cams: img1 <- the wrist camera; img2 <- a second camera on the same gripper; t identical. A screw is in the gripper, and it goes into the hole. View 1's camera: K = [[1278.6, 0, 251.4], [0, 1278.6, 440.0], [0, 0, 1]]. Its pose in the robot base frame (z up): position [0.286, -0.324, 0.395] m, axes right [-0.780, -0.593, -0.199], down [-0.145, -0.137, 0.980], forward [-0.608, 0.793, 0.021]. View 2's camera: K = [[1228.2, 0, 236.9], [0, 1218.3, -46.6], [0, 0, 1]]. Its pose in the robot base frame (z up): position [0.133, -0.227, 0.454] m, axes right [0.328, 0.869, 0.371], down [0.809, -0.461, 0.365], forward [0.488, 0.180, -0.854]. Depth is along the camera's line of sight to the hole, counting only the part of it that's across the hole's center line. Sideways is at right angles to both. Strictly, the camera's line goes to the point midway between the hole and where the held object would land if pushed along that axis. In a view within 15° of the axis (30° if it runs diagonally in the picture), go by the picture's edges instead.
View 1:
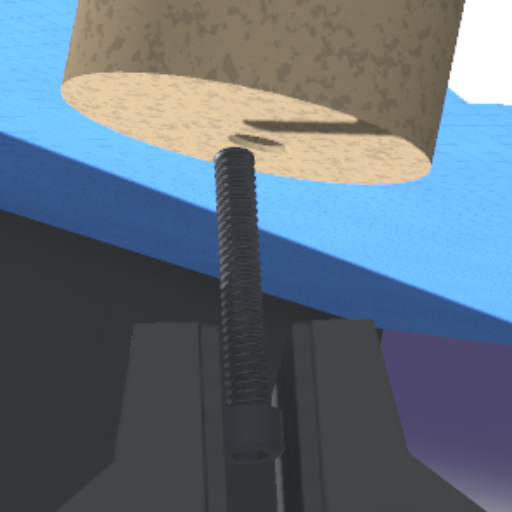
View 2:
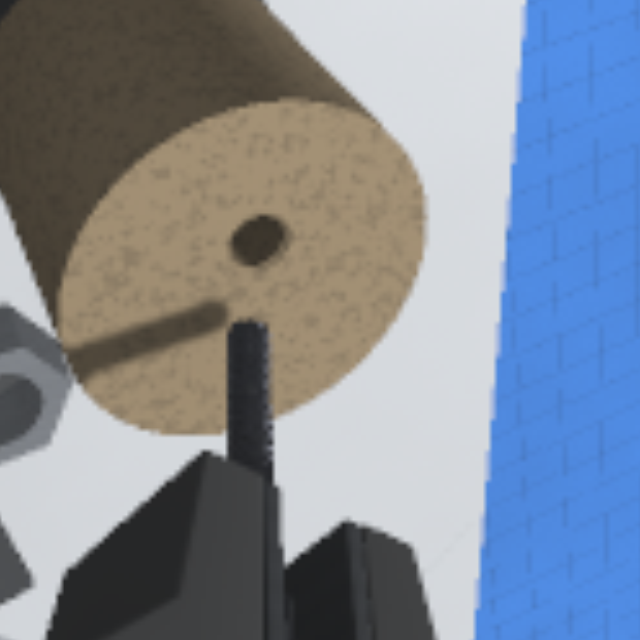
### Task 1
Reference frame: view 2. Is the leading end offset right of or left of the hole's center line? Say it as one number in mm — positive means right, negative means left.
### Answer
-5.0
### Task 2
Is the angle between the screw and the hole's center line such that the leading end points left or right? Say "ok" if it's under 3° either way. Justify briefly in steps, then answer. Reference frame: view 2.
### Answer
Leading end at (248, 332)
10 mm back along its center line: (249, 423)
If it were straight, that would be at (293, 406)
The difference has a component of 46.7 px left
At about 12.0 px/mm, that's 46.7 / 12.0 = 3.9 mm
Its tail end leans asin(3.9 / 10) = 23° that way, so its leading end points right
=> Right
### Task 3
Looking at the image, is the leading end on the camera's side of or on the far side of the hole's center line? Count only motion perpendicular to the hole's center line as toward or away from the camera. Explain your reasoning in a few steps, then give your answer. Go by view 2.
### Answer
View 2: leading end at (248, 332), hole at (258, 244)
View 1: leading end at (234, 156), hole at (259, 144)
Let g be the gap along the axis, d the offset away from view 2's camera, and s the offset to the right in view 2
s ≈ -5.0 mm
In view 2 it looks 5.9 mm out along the axis: 0.67 g + 0.74 d + 0.02 s = 5.9
In view 1 it looks 1.6 mm out along the axis: 0.98 g - 0.1 d + 0.17 s = 1.6
Solving: g = 3.0 mm, d = 5.4 mm
=> Far side
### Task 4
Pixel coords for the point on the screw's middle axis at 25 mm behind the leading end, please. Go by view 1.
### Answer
(247, 404)
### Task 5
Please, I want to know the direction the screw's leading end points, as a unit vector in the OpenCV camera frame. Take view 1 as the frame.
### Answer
[-0.05, -0.96, 0.29]
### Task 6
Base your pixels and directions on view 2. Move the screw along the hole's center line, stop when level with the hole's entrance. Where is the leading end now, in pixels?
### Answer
(236, 311)
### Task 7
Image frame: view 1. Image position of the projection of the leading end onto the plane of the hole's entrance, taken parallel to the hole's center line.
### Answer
(240, 124)
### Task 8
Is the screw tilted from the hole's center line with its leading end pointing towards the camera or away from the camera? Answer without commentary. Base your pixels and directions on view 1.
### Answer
Away
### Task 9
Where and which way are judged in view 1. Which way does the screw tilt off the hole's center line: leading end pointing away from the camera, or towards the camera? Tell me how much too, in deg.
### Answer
Away, 19°
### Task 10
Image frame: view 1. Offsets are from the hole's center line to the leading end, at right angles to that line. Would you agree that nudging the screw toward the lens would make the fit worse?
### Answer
Yes
